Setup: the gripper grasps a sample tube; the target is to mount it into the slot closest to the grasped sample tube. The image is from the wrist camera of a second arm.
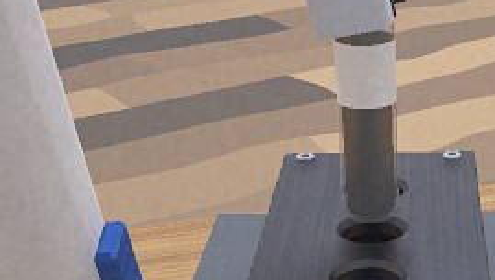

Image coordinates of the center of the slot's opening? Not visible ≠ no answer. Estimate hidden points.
(372, 228)

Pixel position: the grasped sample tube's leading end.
(371, 212)

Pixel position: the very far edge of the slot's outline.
(371, 216)

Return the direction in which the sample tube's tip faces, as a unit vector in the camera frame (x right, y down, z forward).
[0.01, 0.87, 0.50]

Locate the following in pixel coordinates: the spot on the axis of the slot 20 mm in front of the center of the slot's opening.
(368, 134)

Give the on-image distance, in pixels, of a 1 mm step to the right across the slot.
4.9

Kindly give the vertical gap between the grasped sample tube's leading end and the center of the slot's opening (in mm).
3 mm

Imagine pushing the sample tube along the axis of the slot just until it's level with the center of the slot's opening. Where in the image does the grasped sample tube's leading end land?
(372, 228)

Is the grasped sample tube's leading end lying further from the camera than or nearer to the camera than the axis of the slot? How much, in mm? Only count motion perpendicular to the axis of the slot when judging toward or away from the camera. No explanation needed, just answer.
0 mm

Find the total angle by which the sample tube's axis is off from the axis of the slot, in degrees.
0°
